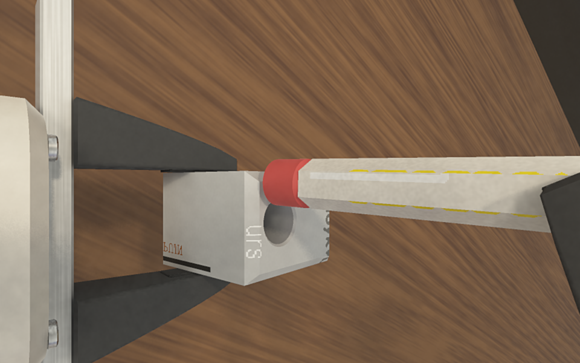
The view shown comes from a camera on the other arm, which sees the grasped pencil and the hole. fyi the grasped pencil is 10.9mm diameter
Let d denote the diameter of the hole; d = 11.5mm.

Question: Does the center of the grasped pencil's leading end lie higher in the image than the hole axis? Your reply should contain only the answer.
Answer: yes
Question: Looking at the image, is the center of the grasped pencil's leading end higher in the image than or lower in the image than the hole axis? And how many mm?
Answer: higher, 9.5 mm
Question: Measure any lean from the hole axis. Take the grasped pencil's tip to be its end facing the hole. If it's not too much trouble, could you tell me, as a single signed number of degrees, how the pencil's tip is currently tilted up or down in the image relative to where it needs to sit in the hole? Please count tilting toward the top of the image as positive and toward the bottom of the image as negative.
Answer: +1.9°
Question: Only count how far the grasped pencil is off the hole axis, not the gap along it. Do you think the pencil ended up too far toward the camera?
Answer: Yes
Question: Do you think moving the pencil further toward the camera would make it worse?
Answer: Yes
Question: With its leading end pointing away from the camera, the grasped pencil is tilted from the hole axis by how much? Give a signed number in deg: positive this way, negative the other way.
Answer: +0.5
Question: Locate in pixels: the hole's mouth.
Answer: [280, 221]
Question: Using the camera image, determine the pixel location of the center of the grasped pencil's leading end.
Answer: [275, 182]
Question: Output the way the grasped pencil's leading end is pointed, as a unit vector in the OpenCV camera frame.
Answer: [-0.76, -0.03, 0.64]
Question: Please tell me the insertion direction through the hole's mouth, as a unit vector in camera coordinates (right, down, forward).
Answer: [-0.77, 0.00, 0.64]
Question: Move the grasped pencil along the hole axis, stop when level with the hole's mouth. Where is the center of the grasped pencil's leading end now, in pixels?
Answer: [270, 182]
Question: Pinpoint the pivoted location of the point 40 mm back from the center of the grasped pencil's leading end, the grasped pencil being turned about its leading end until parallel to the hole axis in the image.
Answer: [452, 182]
